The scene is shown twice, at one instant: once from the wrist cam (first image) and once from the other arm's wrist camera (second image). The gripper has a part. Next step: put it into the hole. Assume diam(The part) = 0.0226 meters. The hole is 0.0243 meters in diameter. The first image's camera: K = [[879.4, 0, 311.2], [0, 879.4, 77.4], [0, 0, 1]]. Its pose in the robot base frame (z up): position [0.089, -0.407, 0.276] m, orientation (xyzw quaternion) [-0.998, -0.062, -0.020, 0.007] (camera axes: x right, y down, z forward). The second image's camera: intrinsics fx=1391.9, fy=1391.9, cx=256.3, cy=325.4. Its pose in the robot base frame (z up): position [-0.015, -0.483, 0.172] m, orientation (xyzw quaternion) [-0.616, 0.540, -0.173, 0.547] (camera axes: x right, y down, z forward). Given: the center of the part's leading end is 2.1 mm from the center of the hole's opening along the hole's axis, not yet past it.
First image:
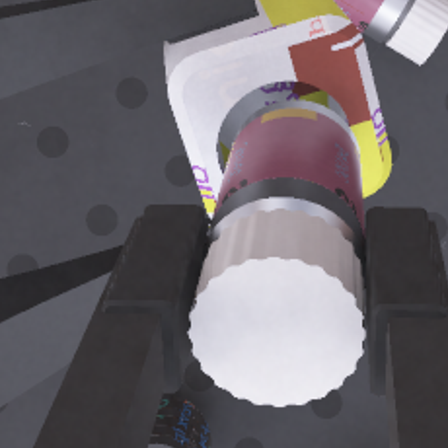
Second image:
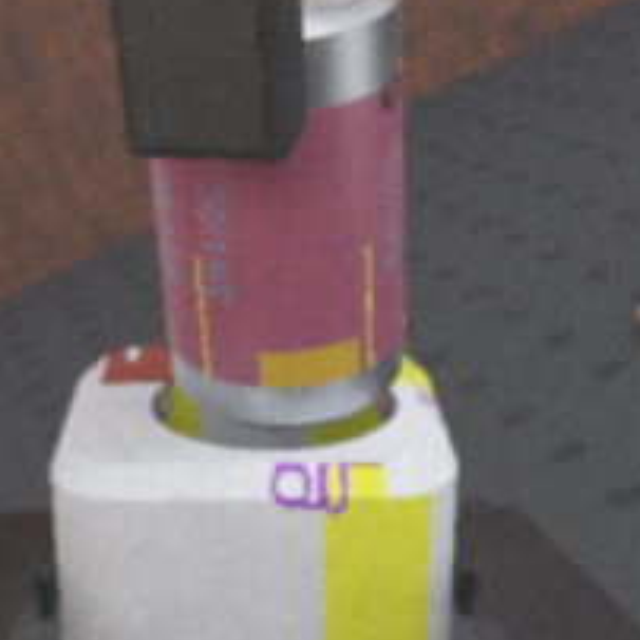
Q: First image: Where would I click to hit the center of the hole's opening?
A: [284, 145]

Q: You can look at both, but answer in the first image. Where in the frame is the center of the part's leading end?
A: [296, 155]

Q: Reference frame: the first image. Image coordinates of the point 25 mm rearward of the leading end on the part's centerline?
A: [288, 224]

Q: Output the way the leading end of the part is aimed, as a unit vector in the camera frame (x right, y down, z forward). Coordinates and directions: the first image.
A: [0.03, -0.33, 0.94]

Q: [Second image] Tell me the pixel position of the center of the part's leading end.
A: [289, 376]

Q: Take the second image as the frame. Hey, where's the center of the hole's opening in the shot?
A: [274, 401]

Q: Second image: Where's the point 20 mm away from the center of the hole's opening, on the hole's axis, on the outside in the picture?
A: [273, 202]

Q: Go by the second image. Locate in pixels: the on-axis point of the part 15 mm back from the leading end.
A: [281, 240]

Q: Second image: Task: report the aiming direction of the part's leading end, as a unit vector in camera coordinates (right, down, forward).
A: [0.06, 0.86, 0.51]

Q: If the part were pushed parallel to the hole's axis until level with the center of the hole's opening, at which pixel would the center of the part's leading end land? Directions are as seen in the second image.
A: [289, 396]

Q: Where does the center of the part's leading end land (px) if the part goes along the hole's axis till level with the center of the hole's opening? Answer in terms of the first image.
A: [294, 150]

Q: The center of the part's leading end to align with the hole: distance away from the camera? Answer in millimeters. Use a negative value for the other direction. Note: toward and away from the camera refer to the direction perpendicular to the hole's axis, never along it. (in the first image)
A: -1.7

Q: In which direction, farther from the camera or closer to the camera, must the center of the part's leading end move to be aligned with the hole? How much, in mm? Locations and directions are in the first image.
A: 1.7 mm closer

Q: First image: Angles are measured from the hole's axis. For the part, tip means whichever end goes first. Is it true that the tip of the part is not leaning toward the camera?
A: Yes

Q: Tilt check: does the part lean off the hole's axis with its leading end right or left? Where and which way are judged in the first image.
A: Right

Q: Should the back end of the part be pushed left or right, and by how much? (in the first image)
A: Right, 11.6°

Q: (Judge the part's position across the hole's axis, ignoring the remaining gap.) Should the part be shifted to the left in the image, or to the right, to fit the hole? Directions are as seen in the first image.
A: It should be shifted to the left.

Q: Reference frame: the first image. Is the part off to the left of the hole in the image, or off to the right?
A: It's off to the right.

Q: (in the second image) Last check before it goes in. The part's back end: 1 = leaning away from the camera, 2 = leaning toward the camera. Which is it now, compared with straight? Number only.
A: 2

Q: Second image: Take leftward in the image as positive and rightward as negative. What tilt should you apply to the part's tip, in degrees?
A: 3.0°

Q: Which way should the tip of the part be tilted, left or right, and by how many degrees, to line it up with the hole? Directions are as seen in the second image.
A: Left, 3.0 degrees
